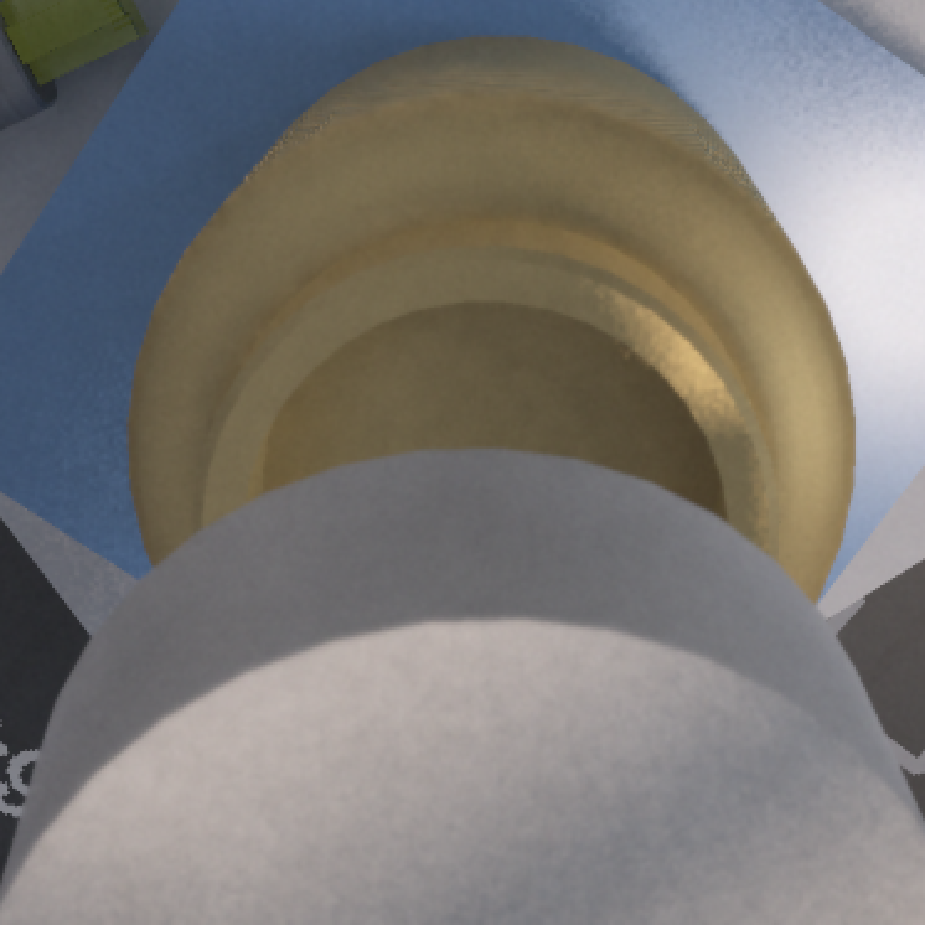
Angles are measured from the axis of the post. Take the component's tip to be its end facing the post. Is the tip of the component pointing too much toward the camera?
Yes

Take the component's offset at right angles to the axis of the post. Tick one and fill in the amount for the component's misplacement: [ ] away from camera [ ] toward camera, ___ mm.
Away from camera, 5.9 mm

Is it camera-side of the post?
No.

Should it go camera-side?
Yes.

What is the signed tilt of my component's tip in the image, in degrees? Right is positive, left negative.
-5°

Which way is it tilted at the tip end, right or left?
left

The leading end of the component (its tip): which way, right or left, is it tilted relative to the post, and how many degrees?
Left, 5°
